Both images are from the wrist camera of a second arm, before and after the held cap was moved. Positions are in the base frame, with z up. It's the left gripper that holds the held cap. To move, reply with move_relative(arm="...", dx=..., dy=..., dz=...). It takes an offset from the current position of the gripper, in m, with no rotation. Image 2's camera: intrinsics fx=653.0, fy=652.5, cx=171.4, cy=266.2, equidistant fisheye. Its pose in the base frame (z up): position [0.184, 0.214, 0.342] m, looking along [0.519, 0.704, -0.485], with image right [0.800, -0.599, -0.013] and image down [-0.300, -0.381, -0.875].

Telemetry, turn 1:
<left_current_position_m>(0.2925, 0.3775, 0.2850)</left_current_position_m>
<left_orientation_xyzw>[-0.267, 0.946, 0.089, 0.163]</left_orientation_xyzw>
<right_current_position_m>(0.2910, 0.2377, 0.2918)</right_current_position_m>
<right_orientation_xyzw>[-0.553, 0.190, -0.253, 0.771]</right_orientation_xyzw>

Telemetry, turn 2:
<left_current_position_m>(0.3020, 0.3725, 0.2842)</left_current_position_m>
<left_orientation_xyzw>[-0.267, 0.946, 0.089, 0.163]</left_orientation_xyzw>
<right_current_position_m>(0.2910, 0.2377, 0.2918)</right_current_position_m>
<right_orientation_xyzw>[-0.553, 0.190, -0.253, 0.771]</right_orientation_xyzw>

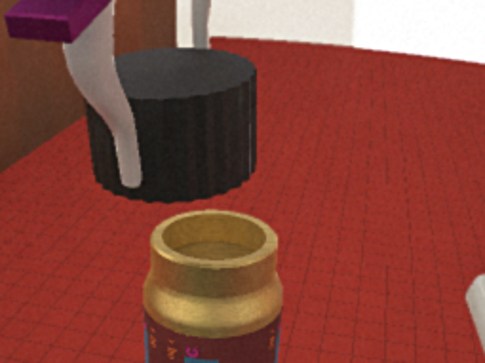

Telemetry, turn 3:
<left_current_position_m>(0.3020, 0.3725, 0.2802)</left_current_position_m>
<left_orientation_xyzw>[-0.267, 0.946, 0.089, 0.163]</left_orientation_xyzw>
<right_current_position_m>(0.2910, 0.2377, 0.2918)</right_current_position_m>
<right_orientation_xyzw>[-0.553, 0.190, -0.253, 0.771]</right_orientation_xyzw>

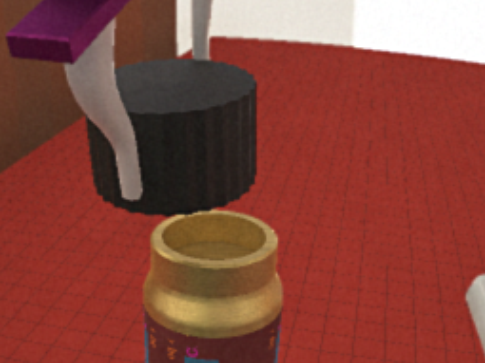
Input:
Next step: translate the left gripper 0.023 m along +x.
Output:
move_relative(arm="left", dx=0.0230, dy=0.0000, dz=0.0000)
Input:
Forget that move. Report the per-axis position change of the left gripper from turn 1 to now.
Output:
(0.0095, -0.0050, -0.0048)
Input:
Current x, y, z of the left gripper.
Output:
(0.3020, 0.3725, 0.2802)
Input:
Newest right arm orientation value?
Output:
[-0.553, 0.190, -0.253, 0.771]
